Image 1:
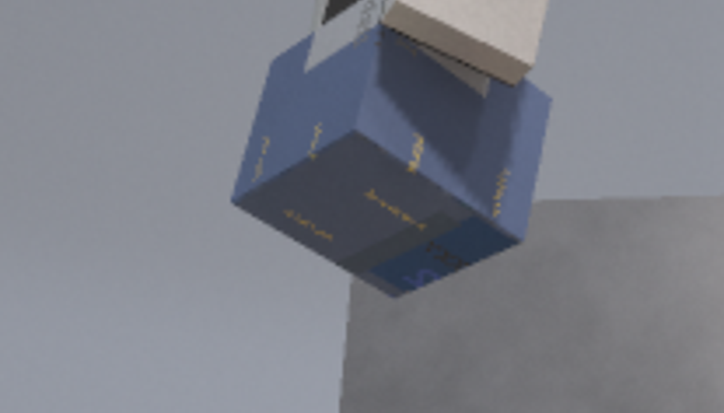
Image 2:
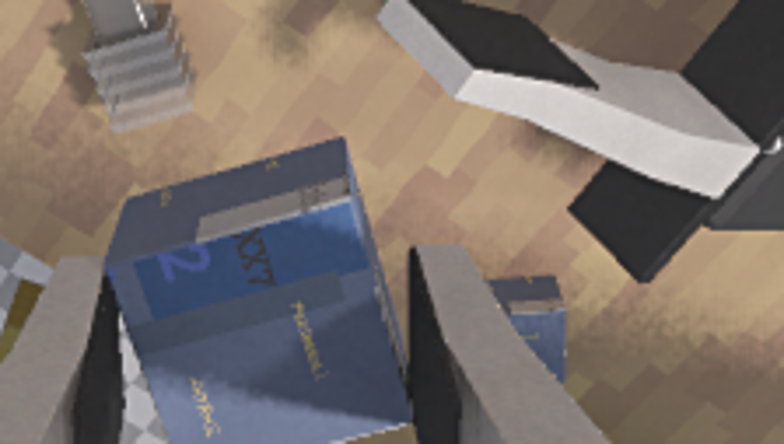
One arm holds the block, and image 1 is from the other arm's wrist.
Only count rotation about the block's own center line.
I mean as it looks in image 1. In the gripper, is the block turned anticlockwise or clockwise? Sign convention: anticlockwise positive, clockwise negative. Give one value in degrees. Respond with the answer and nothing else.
-15
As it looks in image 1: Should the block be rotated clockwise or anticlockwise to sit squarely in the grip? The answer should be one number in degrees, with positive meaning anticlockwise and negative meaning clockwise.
15
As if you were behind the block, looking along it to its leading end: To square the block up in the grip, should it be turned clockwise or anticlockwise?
clockwise
